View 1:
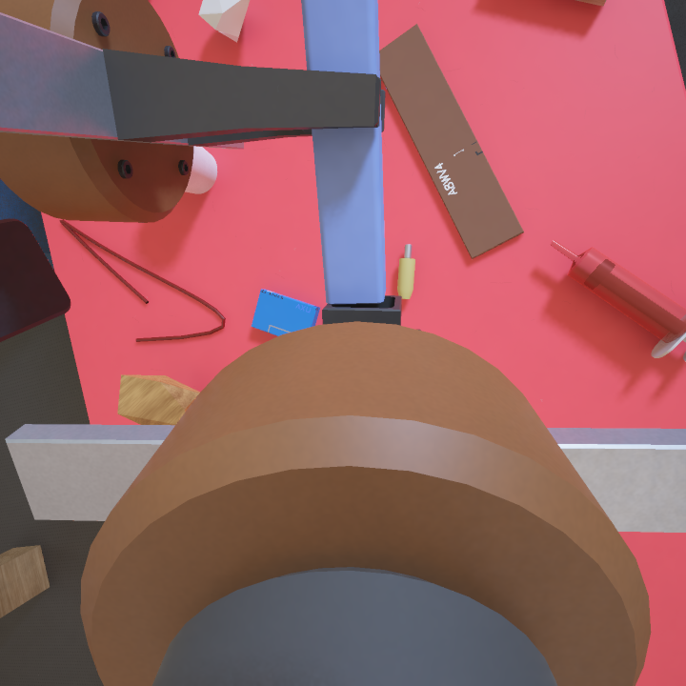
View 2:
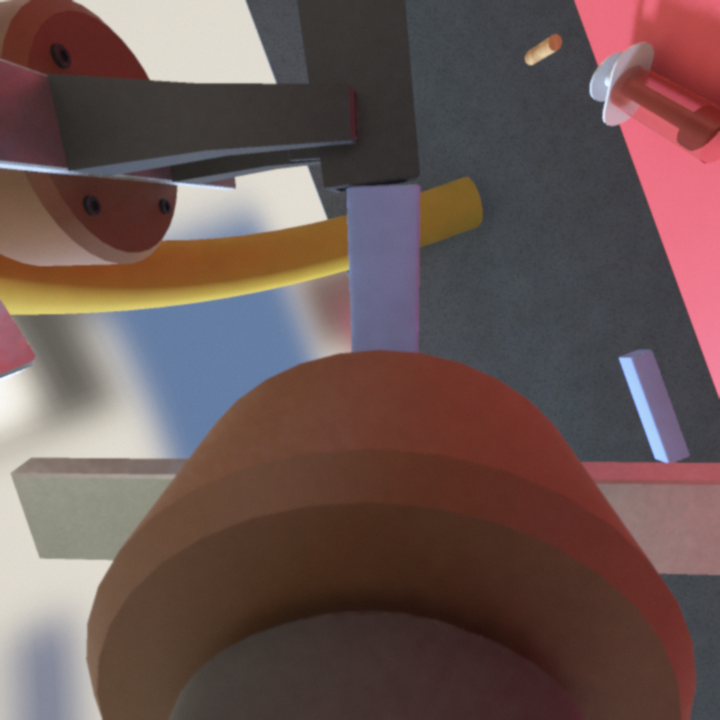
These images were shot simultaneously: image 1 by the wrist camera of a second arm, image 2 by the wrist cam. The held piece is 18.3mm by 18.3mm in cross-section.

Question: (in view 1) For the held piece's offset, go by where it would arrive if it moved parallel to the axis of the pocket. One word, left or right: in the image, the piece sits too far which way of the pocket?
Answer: left

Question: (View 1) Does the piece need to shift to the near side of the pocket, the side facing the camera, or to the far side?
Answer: near

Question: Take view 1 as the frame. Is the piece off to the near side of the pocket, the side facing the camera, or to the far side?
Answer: far

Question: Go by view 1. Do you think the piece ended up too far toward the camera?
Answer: No

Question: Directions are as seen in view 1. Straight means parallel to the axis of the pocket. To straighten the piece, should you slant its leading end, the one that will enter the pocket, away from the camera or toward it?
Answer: toward

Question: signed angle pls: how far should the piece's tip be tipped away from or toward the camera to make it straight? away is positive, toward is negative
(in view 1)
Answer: -5.8°

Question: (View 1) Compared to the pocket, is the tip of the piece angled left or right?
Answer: Right.

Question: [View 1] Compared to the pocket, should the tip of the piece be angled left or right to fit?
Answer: Left.
